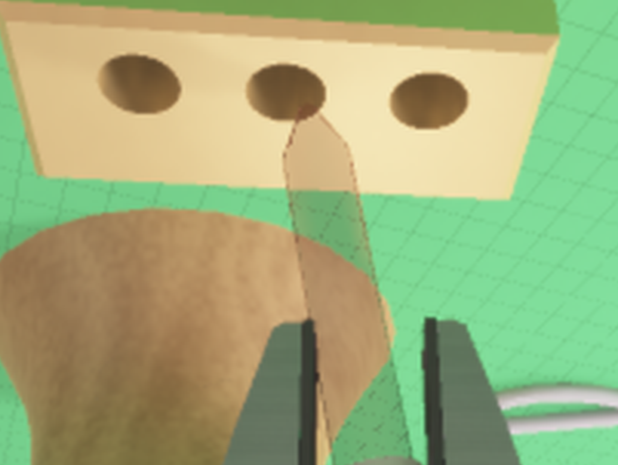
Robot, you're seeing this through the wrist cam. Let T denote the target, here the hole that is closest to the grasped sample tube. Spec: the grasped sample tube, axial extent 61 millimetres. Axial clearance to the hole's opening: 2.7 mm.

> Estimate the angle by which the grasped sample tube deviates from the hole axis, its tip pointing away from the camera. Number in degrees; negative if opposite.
-2
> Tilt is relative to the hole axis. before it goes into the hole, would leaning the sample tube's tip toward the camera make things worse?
yes
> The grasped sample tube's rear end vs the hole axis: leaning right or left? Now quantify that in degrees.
right, 9°
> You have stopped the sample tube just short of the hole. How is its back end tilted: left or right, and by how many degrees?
Right, 9°
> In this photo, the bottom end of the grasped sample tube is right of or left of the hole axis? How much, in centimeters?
right, 0.30 cm
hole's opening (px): (286, 93)
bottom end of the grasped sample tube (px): (307, 109)
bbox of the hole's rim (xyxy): [245, 63, 326, 122]
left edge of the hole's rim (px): (245, 91)
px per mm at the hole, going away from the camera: 5.3
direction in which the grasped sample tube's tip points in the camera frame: [-0.17, -0.87, 0.46]
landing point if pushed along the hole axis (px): (307, 94)
